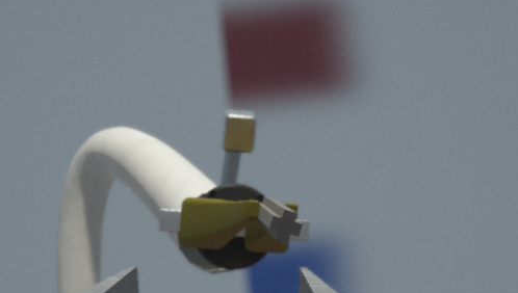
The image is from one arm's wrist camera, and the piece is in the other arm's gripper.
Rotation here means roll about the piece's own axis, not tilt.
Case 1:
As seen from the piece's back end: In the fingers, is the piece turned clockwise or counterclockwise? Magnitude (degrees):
Counterclockwise, 11.3 deg

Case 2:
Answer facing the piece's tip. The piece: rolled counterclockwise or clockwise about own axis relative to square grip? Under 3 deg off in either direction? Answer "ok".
Clockwise

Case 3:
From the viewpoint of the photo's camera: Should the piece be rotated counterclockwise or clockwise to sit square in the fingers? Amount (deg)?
Counterclockwise, 11.3 deg
